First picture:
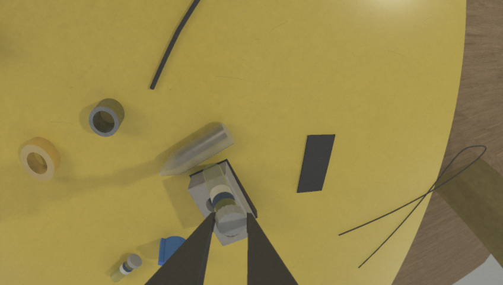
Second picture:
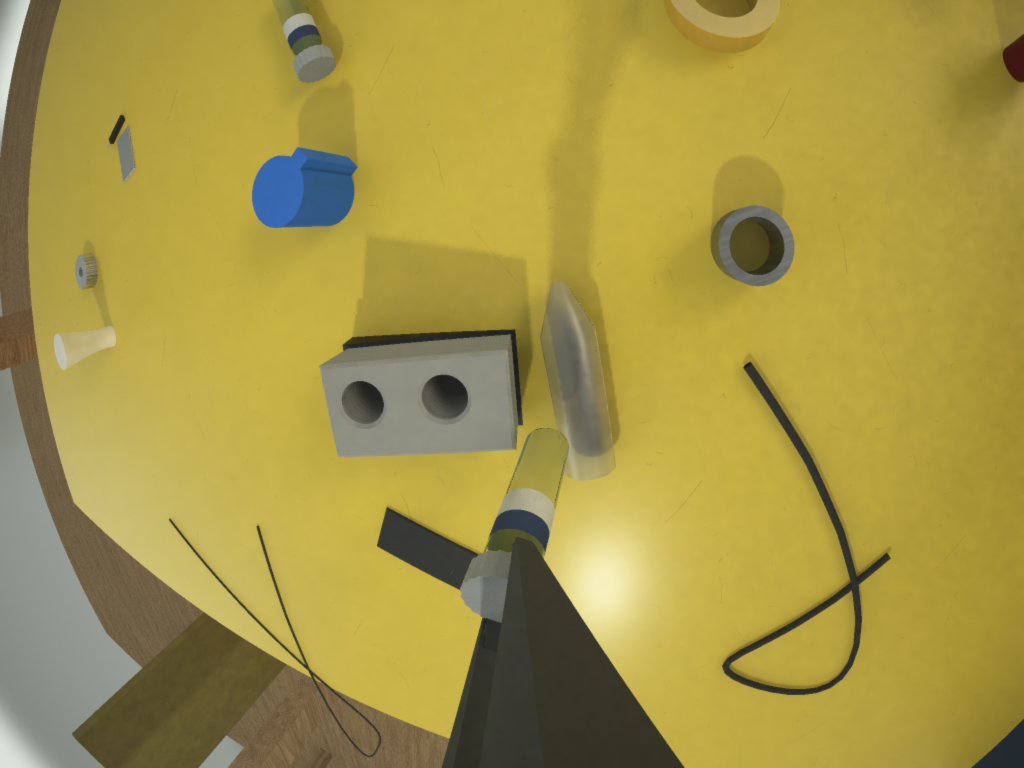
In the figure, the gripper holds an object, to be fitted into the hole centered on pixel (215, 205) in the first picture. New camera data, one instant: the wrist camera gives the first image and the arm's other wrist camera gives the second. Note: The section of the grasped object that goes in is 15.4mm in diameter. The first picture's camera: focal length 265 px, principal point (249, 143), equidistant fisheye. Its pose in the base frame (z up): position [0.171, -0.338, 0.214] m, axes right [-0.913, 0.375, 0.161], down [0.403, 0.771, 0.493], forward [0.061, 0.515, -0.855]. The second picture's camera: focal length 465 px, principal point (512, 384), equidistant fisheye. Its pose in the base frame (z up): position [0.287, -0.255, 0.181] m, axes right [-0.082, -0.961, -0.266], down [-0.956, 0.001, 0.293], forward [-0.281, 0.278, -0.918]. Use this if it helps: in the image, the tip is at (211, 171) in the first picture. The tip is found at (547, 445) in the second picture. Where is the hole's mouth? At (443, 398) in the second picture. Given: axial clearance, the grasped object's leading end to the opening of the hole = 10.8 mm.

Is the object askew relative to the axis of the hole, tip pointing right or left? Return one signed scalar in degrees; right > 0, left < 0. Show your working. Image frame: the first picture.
Tip at (211, 171)
50 mm back along its center line: (226, 208)
If it were straight, that would be at (207, 201)
The difference has a component of 19.6 px right
At about 1.54 px/mm, that's 19.6 / 1.54 = 12.7 mm
Its tail end leans asin(12.7 / 50) = 15° that way, so its tip points left
So: -15
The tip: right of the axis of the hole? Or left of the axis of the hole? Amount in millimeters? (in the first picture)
6.3 mm left
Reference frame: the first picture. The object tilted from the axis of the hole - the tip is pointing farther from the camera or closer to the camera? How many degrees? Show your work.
Tip at (211, 171)
50 mm back along its center line: (226, 208)
If it were straight, that would be at (207, 201)
The difference has a component of 5.5 px farther from the camera
At about 1.31 px/mm, that's 5.5 / 1.31 = 4.2 mm
Its tail end leans asin(4.2 / 50) = 5° that way, so its tip points closer to the camera
So: 5 degrees closer
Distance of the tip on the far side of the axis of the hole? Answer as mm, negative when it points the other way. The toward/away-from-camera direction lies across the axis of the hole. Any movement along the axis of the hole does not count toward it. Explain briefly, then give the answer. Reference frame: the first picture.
The first picture: tip at (211, 171), hole at (215, 205)
The second picture: tip at (547, 445), hole at (443, 398)
Let g be the gap along the axis, d the offset away from the first picture's camera, and s the offset to the right in the first picture
s ≈ -6.3 mm
In the first picture it looks -27.7 mm out along the axis: 0.52 g + 0.86 d + 0.02 s = -27.7
In the second picture it looks 38.6 mm across the axis (right is positive): -1.0 d + 0.03 s = 38.6
Solving: g = 11.1 mm, d = -38.8 mm
So: -38.8
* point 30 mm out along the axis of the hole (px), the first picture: (213, 224)
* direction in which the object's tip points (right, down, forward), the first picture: [-0.30, -0.40, 0.86]
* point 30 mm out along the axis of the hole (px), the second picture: (426, 430)
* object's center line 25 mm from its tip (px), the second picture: (533, 491)
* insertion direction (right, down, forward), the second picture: [0.03, -0.29, 0.96]
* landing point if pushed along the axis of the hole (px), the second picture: (546, 433)
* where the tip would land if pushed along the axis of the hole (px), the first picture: (212, 165)
